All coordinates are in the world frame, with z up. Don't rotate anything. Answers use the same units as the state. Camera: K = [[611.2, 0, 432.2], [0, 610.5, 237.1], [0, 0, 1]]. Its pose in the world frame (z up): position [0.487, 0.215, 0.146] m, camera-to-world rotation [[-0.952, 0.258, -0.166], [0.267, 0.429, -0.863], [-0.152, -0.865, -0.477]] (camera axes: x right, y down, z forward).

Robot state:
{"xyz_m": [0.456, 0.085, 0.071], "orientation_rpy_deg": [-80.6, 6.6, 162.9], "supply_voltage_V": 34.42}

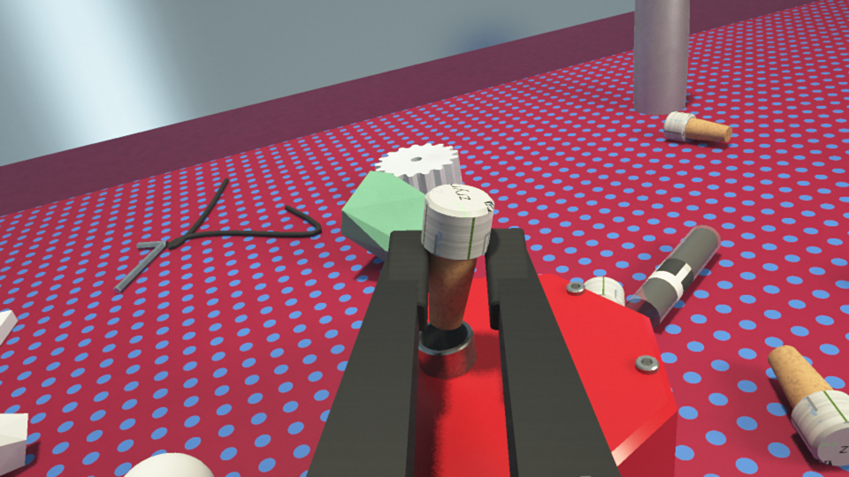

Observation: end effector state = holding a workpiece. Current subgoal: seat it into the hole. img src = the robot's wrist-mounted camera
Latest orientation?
[-80.6, 6.6, 162.9]
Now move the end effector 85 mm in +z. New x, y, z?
[0.456, 0.085, 0.156]
